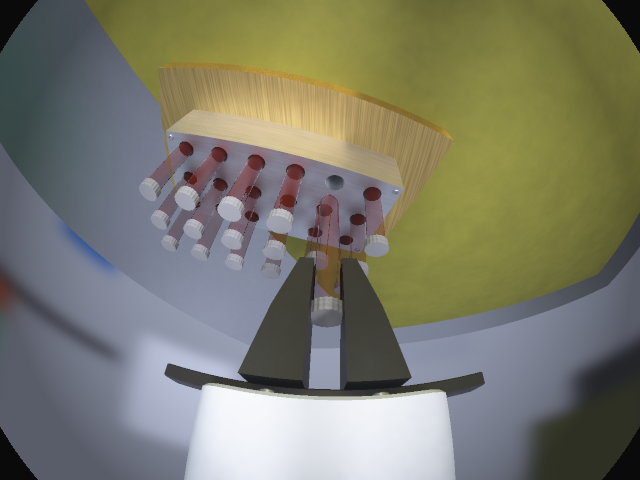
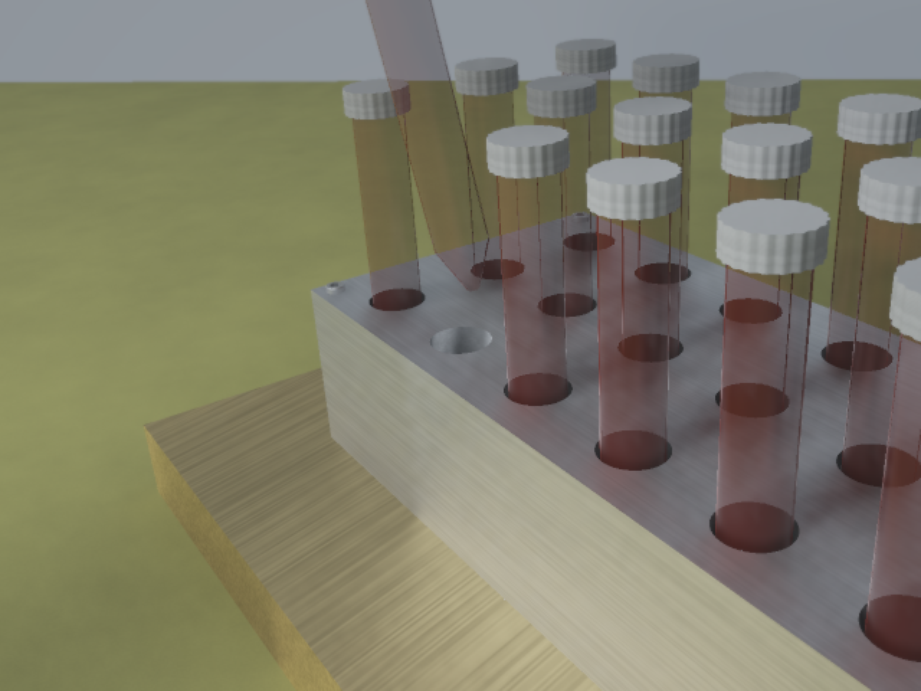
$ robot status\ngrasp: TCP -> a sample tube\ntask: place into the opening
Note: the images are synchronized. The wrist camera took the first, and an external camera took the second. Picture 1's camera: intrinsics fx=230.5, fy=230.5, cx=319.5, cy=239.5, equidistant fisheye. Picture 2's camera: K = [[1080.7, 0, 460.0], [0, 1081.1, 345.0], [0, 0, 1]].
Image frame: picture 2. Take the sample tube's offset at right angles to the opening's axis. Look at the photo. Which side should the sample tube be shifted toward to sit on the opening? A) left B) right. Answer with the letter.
A
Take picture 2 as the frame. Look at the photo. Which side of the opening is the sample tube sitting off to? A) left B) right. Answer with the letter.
B
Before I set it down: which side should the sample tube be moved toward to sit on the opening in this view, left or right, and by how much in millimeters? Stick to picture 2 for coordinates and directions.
Left, 4 millimeters
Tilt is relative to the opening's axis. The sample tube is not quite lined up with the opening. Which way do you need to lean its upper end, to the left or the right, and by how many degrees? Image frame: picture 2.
To the right, 10°
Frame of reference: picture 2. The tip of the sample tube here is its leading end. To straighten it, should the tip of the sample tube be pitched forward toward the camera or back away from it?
The tip should be pitched forward toward the camera.
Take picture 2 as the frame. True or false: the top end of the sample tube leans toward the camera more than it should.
True
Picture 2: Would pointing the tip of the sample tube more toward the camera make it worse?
No
